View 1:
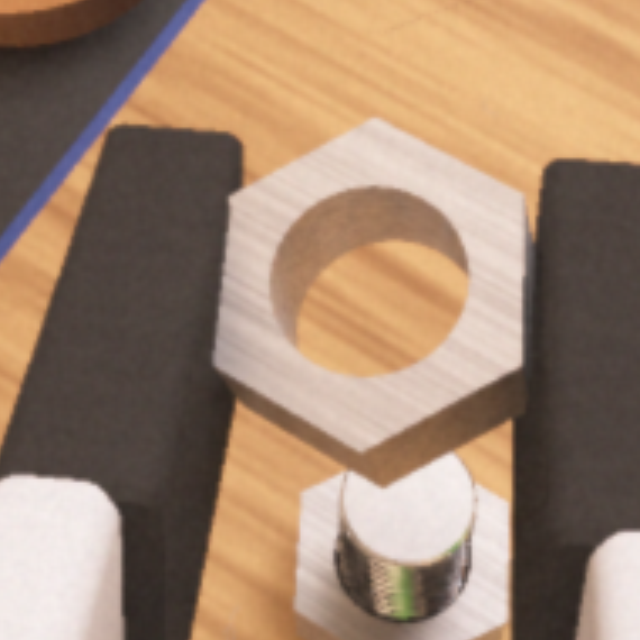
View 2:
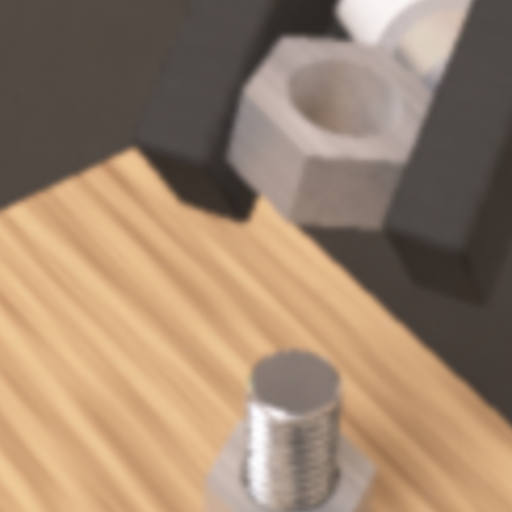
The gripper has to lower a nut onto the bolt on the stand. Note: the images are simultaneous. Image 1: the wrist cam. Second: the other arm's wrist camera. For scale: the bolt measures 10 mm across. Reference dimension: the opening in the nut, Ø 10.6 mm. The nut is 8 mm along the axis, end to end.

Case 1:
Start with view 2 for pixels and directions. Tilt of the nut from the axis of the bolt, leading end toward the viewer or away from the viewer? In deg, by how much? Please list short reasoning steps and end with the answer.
Leading end at [325, 167]
10 mm back along its center line: [348, 85]
If it were straight, that would be at [329, 84]
The difference has a component of 1.8 px away from the viewer
At about 7.32 px/mm, that's 1.8 / 7.32 = 0.2 mm
Its back end leans asin(0.2 / 10) = 1° that way, so its leading end points toward the viewer
Final answer: toward, 1 deg
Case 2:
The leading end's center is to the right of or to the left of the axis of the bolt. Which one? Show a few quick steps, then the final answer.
Leading end at [325, 167], bolt at [294, 381]
Gap along the axis ≈ 30.6 mm
Pushed straight on, it lands at [312, 389]
Its miss has a component of 17.7 px to the right
Scale that way ≈ 9.8 px/mm
Offset = 17.7 / 9.8 = 1.8 mm
Final answer: right
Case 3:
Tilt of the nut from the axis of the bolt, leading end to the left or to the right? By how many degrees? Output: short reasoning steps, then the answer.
Leading end at [325, 167]
10 mm back along its center line: [348, 85]
If it were straight, that would be at [329, 84]
The difference has a component of 18.9 px to the right
At about 11.3 px/mm, that's 18.9 / 11.3 = 1.7 mm
Its back end leans asin(1.7 / 10) = 10° that way, so its leading end points to the left
Final answer: left, 10 deg
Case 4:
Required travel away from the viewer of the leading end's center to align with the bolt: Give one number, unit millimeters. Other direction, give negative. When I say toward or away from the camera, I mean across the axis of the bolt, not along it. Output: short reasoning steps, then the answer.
View 2: leading end at [325, 167], bolt at [294, 381]
View 1: leading end at [389, 329], bolt at [408, 498]
Let g be the gap along the axis, d the offset away from view 2's camera, and s the offset to the right in view 2
s ≈ 1.8 mm
In view 2 it looks 19.7 mm out along the axis: 0.67 g + 0.75 d = 19.7
In view 1 it looks 9.2 mm out along the axis: 0.3 g - 0.88 d - 0.38 s = 9.2
Solving: g = 30.4 mm, d = -0.9 mm
Final answer: 0.9
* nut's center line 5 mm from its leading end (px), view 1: [377, 301]
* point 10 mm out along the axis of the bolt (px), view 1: [413, 452]
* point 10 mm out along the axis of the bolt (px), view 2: [298, 314]
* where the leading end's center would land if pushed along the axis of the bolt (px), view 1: [380, 494]
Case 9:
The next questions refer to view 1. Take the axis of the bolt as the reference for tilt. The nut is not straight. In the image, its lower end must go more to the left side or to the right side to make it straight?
left
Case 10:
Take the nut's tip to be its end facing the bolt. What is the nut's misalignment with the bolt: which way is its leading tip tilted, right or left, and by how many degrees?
Right, 8 degrees
